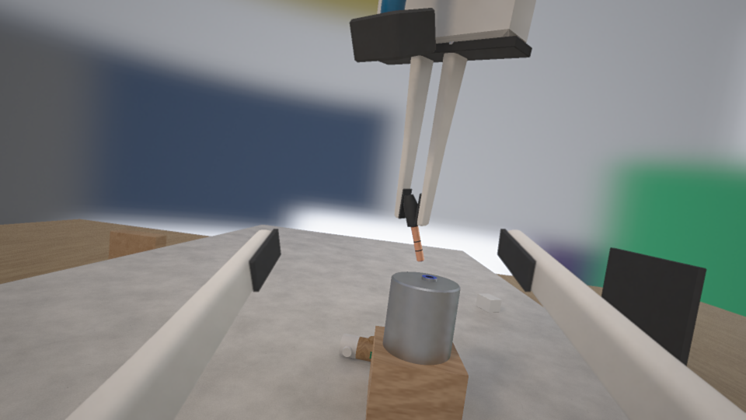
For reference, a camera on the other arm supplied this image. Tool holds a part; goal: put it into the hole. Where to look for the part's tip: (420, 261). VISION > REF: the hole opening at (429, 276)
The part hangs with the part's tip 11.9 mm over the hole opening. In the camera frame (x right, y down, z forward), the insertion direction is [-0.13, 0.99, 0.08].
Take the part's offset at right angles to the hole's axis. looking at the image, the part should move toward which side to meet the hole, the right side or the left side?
the right side
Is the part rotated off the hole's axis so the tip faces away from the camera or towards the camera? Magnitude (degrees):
Away, 6 deg
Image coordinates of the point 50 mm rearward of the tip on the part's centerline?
(409, 201)
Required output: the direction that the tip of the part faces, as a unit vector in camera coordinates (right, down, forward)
[0.19, 0.97, 0.11]
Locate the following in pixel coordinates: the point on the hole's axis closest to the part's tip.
(431, 262)
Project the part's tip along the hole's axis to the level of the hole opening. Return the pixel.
(418, 275)
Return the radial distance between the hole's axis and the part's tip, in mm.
8.8 mm
